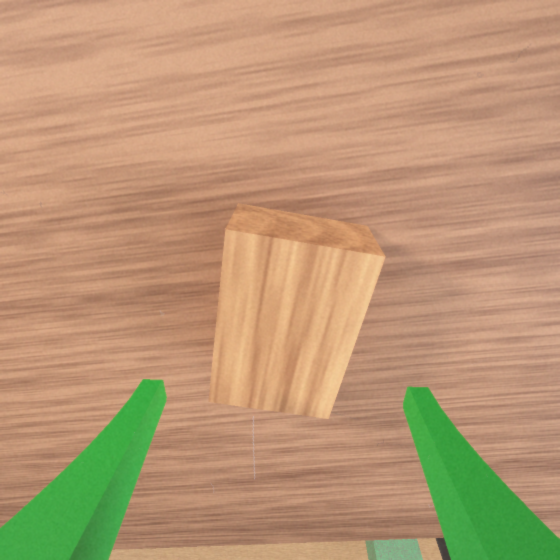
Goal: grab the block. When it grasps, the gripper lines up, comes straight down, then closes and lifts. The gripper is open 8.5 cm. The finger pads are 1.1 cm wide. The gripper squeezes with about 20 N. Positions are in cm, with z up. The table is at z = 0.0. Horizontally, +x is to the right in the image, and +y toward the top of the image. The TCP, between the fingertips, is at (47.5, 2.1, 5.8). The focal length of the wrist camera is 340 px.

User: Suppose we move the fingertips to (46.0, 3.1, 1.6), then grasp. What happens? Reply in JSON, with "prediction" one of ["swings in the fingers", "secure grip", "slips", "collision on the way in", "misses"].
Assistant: {"prediction": "collision on the way in"}

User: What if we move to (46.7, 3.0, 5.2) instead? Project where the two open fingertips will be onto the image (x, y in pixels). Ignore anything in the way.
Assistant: (144, 357) and (381, 363)

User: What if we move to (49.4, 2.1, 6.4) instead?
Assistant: (213, 404) and (466, 411)

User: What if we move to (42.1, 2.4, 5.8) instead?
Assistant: (12, 378) and (250, 385)

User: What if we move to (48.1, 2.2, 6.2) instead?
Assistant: (177, 395) and (426, 402)
